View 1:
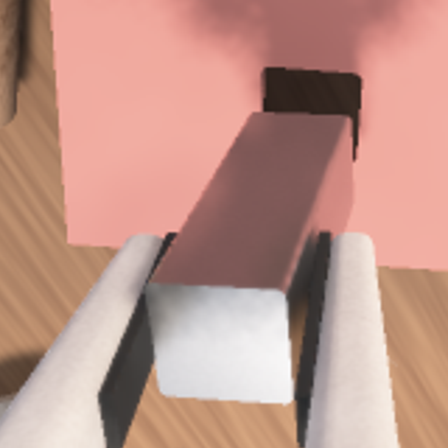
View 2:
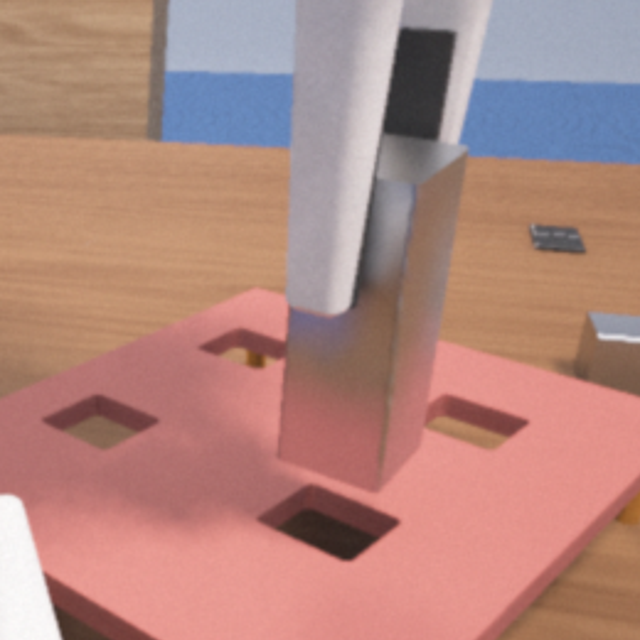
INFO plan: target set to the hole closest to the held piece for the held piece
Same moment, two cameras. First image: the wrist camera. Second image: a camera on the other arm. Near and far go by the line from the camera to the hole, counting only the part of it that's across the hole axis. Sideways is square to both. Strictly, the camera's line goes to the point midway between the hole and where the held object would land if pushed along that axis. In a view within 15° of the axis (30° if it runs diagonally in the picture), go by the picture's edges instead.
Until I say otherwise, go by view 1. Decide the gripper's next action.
Tilt the held piece's back end 6 degrees right, pivoting on its leading end. Turn it 5 degrees clockwise, as seen from its back end. Move the held piece 0.2 cm to the near side. Then guide it straight in.
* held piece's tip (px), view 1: (302, 160)
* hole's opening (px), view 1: (309, 116)
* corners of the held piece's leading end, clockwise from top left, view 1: (247, 111), (351, 115), (354, 207), (255, 202)
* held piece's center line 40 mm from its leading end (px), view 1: (236, 307)
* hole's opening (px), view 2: (328, 520)
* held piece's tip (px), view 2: (349, 450)
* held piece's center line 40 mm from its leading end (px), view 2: (377, 208)
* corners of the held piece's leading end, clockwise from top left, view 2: (274, 458), (324, 411), (423, 443), (377, 495)
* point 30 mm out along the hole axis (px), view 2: (353, 352)
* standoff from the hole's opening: 1.4 cm
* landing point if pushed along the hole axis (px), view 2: (337, 524)
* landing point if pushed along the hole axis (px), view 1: (309, 124)
